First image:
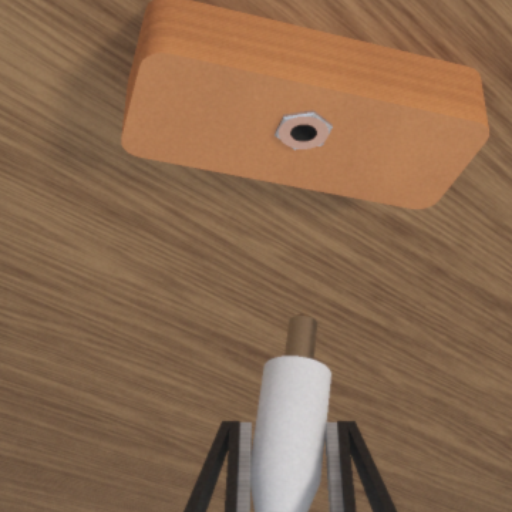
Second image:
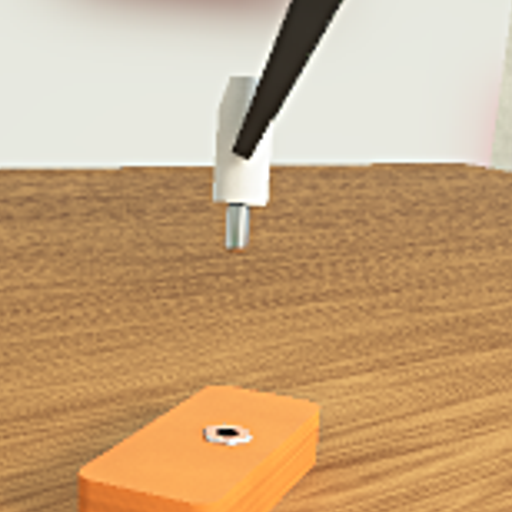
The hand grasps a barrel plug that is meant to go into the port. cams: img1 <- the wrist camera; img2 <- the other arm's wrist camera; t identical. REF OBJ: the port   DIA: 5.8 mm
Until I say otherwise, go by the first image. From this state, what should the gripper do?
Swing the barrel plug's rear end 7.2° right, pivoting on its tip. Shift the barrel plug 0.7 mm right and 0.7 mm towards the camera. Then guide it straight in.
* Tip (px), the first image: (303, 318)
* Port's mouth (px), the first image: (303, 133)
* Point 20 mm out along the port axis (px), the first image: (305, 209)
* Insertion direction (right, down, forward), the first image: [0.00, -0.86, 0.51]
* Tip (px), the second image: (236, 250)
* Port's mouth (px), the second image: (227, 432)
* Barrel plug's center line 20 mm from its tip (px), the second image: (242, 162)
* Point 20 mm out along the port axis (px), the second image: (232, 354)
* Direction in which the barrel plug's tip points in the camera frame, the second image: [-0.09, 0.97, 0.21]
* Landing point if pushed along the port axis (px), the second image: (224, 431)
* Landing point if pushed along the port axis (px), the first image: (300, 135)
